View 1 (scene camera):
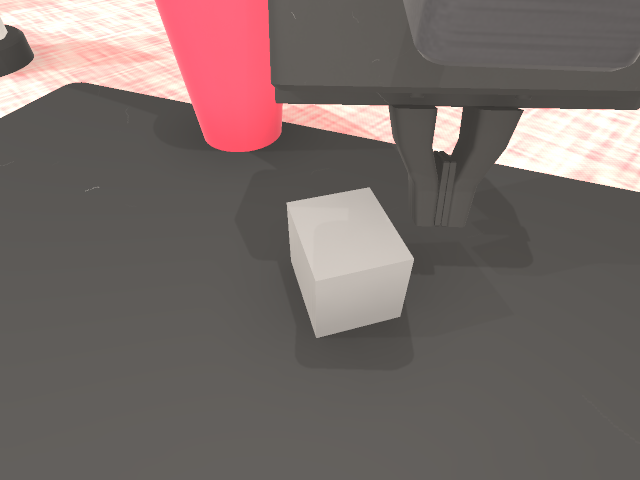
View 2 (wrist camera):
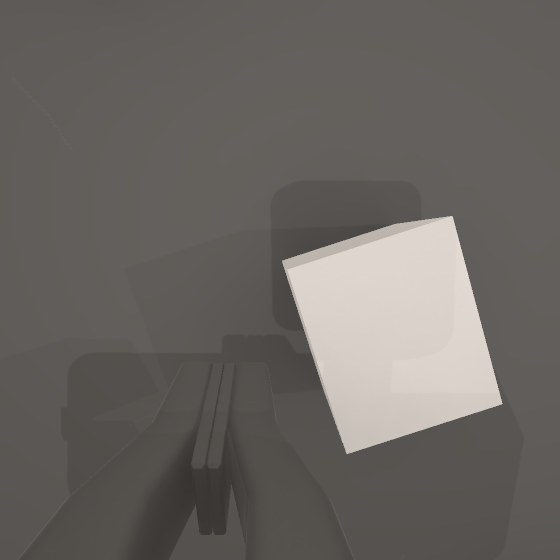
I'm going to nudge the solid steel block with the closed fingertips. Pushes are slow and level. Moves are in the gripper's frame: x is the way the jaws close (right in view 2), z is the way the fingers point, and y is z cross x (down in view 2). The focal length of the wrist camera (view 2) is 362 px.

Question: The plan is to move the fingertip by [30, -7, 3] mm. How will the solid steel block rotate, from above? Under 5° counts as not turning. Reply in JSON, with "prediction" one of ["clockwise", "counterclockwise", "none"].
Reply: {"prediction": "counterclockwise"}

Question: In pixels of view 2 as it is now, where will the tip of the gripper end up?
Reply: [352, 363]

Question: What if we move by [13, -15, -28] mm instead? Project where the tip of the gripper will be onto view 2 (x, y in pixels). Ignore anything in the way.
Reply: [286, 454]

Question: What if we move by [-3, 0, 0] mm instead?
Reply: [212, 394]

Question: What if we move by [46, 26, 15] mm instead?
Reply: [386, 424]
